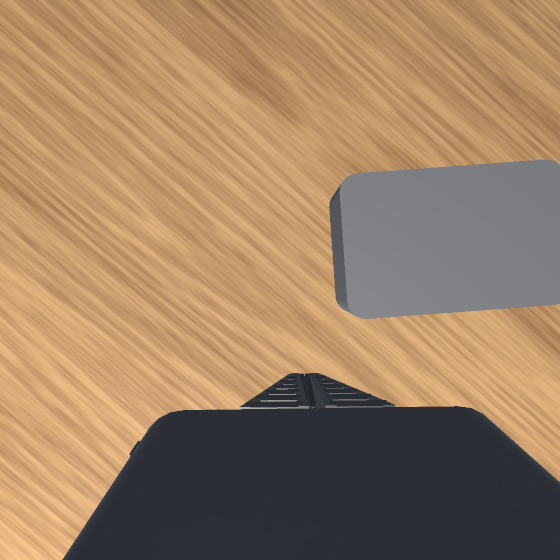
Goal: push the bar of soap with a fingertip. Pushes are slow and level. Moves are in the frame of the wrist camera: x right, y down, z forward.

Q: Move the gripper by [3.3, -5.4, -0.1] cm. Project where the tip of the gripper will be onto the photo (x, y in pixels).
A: [381, 251]

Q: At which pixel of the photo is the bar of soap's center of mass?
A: [439, 242]

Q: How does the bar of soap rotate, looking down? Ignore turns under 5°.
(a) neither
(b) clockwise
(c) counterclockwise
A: b
